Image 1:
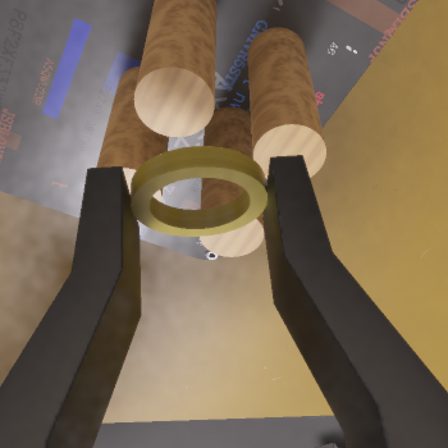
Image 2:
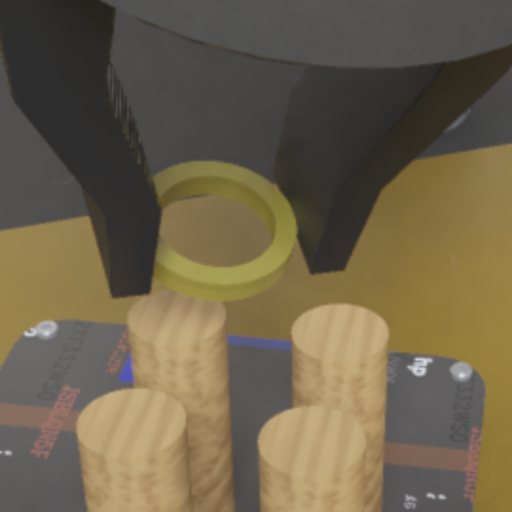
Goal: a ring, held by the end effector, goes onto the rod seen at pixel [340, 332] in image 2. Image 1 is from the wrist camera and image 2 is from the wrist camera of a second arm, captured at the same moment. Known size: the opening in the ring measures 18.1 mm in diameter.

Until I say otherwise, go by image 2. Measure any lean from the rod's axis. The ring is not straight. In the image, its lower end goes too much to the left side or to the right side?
left
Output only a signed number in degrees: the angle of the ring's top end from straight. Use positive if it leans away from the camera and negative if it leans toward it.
-16
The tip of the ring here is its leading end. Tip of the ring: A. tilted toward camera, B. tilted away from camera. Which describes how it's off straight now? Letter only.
B
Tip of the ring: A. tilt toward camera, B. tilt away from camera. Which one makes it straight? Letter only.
A
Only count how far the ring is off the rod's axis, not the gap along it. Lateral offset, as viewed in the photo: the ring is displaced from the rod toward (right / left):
Left
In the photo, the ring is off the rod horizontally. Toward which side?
The left side
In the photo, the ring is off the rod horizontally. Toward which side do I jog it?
The right side
